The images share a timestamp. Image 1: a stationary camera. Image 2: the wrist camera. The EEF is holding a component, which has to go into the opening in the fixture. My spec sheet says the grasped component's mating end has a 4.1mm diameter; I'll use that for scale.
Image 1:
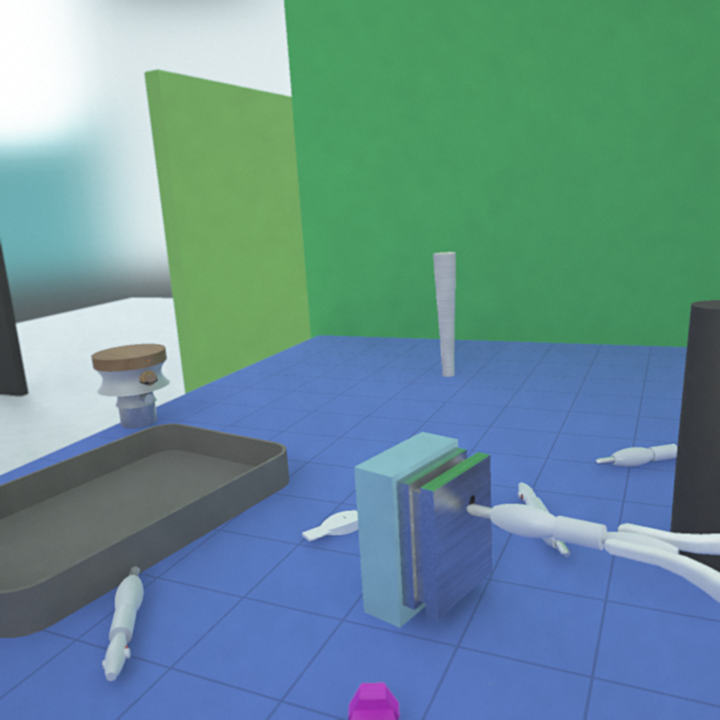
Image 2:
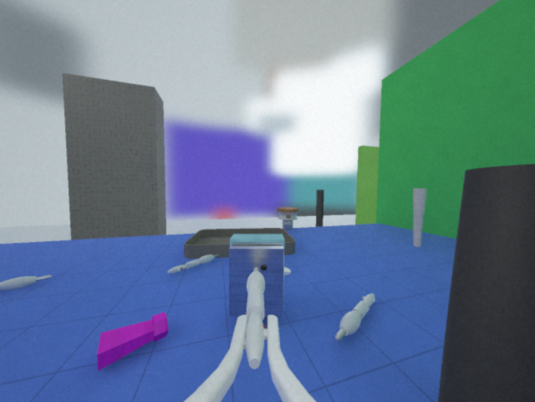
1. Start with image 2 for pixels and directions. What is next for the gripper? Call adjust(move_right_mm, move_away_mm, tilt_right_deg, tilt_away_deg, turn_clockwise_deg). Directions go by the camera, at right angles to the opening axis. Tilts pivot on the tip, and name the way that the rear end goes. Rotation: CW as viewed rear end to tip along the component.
adjust(5.9, -0.7, -2, 2, 0)
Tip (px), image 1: (468, 508)
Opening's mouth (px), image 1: (472, 501)
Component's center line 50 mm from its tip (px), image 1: (593, 535)
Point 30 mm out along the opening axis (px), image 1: (540, 519)
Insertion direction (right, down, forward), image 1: [-0.76, -0.11, 0.64]
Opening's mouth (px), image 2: (263, 267)
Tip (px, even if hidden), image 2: (256, 269)
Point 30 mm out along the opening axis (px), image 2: (263, 288)
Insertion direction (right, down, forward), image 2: [-0.01, -0.05, 1.00]
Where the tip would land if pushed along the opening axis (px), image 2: (256, 268)
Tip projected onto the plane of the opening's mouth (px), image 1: (464, 507)
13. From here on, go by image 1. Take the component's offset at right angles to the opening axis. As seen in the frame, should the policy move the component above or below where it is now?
Above
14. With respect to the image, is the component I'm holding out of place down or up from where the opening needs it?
down
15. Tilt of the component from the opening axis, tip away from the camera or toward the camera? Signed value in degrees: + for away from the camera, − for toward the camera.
-1
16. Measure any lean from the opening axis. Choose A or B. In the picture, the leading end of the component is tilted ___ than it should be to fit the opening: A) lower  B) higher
A
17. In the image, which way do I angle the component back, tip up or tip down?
Tip up
